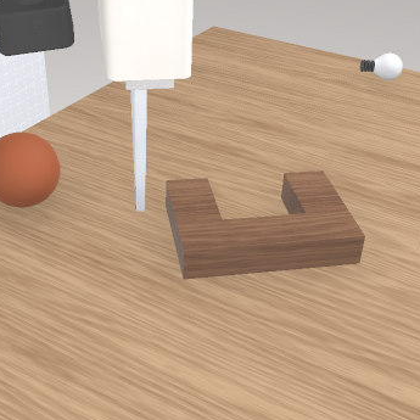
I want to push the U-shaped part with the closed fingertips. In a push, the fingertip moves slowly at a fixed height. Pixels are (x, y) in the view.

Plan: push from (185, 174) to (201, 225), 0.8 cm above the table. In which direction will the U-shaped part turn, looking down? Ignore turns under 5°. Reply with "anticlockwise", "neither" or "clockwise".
anticlockwise
